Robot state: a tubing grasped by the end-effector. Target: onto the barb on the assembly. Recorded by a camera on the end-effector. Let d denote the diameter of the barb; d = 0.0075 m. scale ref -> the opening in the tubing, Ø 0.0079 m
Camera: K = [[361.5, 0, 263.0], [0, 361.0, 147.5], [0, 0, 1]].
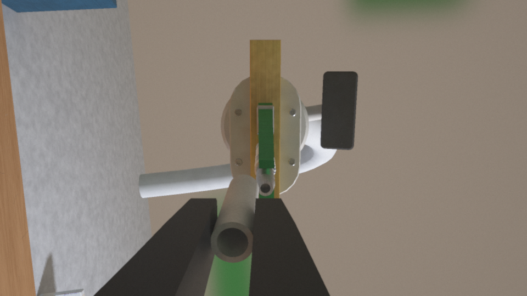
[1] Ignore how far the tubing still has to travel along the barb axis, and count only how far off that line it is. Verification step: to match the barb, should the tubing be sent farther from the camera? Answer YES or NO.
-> NO
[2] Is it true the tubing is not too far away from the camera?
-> No
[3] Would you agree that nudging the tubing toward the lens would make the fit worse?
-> No
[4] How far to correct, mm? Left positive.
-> -8 mm
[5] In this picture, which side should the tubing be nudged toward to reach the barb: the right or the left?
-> It should be nudged toward the right.
